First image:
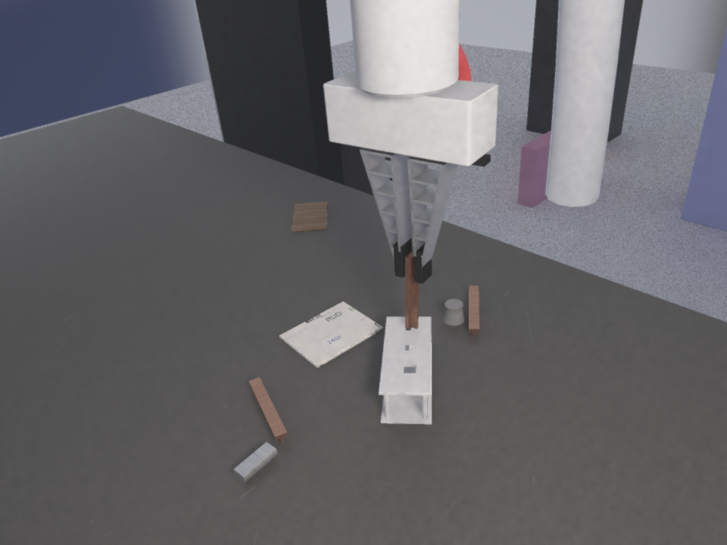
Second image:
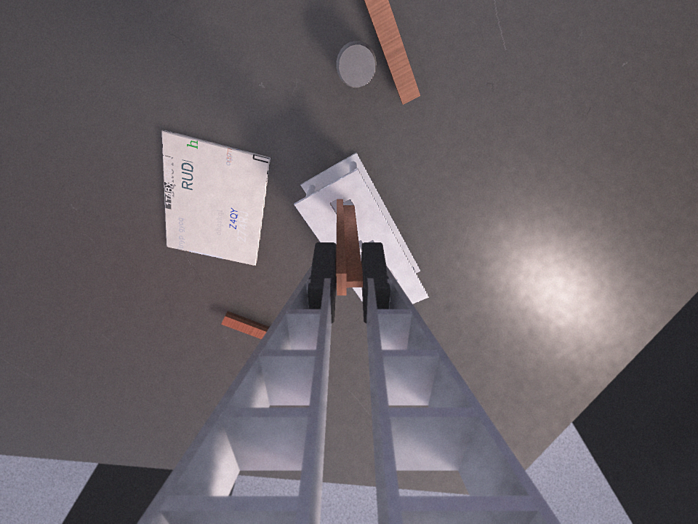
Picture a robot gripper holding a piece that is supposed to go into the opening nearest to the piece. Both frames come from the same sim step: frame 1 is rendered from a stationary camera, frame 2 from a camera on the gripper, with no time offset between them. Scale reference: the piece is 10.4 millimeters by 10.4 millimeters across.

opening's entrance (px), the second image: (343, 206)
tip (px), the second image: (345, 207)
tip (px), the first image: (412, 326)
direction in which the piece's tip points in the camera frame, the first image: [0.04, 0.84, 0.54]
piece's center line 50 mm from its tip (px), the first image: (413, 281)
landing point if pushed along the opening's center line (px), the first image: (412, 326)
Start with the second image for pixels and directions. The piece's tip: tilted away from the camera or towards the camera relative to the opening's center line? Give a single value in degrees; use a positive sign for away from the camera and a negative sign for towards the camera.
1
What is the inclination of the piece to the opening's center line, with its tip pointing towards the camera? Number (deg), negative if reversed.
-1
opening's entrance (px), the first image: (411, 326)
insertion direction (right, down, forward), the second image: [0.00, -0.54, 0.84]
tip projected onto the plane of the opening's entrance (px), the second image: (345, 207)
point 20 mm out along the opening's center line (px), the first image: (411, 308)
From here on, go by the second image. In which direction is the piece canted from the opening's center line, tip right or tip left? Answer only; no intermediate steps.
left
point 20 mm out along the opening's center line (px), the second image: (342, 222)
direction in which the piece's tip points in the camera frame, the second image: [-0.03, -0.53, 0.85]
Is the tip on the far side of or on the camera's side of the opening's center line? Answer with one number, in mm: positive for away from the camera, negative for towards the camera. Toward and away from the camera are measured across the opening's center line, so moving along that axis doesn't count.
0.2
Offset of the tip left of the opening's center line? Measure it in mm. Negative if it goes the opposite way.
-1.3
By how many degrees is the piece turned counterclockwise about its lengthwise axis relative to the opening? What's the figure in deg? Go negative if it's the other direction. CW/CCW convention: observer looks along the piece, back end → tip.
-30
